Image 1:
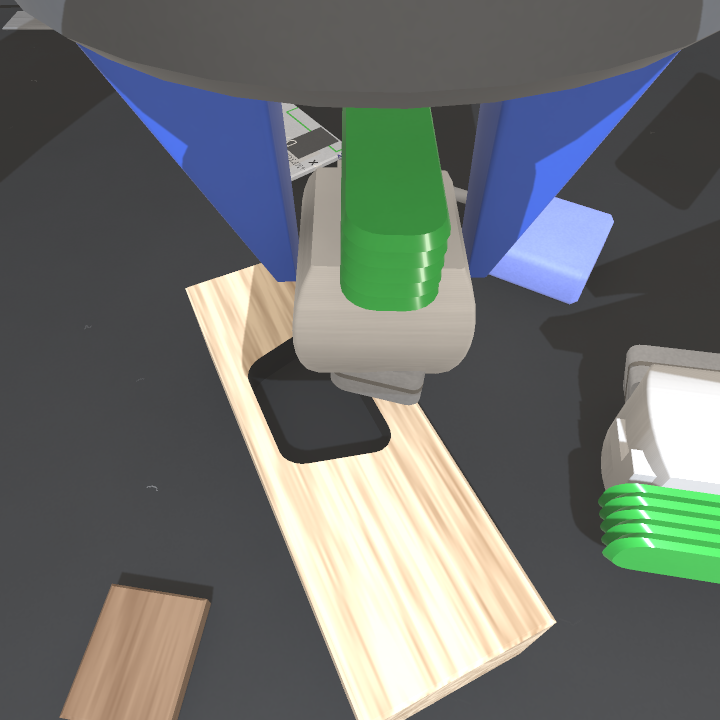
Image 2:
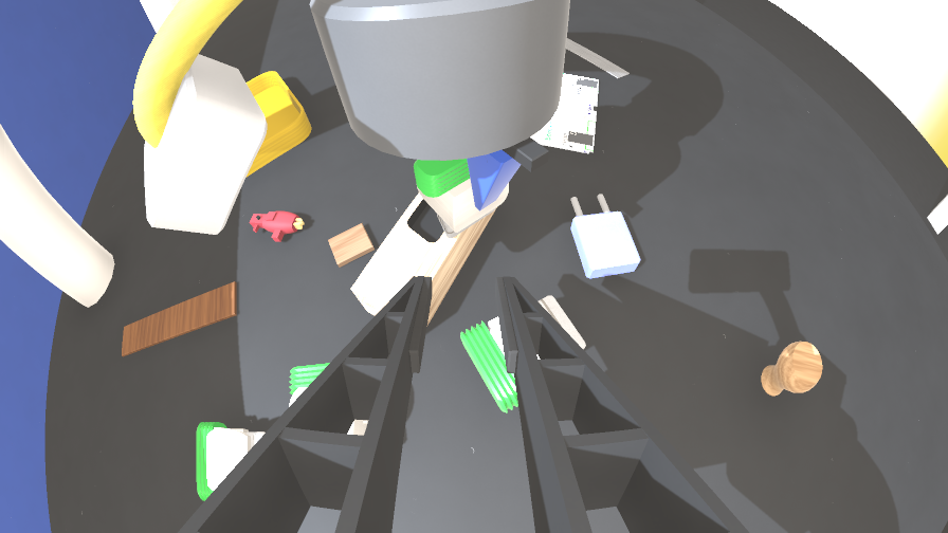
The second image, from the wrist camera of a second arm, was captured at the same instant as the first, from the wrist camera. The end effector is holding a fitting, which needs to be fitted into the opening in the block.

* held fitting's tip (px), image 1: (373, 346)
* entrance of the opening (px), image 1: (312, 395)
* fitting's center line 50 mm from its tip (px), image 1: (391, 147)
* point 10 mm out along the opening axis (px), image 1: (308, 368)
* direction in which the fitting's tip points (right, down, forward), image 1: [-0.04, 0.62, 0.79]
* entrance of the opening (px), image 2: (434, 212)
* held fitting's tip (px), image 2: (463, 213)
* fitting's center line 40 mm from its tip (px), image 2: (461, 163)
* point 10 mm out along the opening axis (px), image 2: (431, 201)
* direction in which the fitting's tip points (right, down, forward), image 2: [0.00, 0.47, 0.88]
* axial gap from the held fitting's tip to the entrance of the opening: 3 mm
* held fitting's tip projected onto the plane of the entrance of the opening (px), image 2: (463, 217)
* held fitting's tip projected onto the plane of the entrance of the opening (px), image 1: (373, 354)

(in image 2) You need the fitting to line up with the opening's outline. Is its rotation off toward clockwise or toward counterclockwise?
It's off toward clockwise.

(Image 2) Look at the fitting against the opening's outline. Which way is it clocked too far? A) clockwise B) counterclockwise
A

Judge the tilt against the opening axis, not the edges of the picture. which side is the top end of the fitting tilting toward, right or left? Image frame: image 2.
right

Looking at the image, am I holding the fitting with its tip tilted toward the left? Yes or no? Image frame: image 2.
Yes

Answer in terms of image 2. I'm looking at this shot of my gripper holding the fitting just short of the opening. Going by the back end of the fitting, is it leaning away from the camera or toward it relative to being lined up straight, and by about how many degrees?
Toward the camera, 2°

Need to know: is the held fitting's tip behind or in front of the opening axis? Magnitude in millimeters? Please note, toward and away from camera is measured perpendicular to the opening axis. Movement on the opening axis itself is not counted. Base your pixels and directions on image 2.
in front, 7 mm

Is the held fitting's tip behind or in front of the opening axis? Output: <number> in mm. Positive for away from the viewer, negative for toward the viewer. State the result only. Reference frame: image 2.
-7
